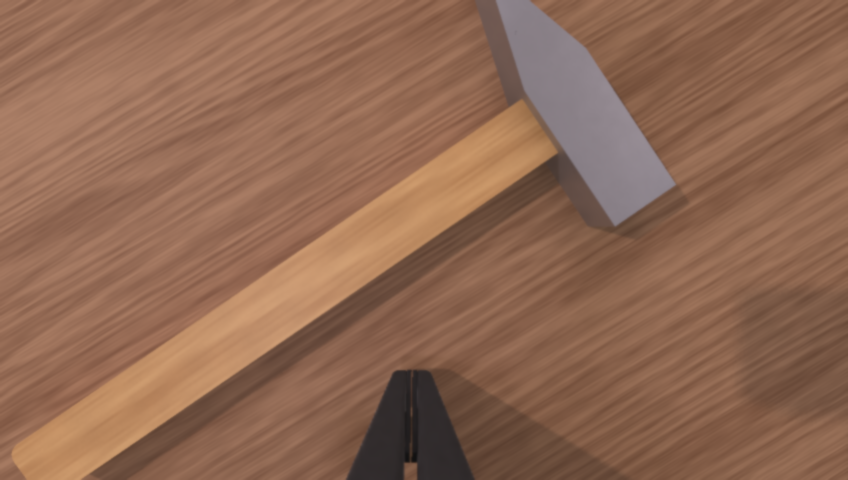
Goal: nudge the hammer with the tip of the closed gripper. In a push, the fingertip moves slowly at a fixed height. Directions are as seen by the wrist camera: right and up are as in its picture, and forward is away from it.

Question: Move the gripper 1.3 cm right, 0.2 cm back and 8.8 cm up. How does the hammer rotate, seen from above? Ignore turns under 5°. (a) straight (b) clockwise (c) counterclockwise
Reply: b

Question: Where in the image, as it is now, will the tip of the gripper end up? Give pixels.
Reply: (448, 120)

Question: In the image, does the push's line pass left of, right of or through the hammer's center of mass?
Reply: Left of it
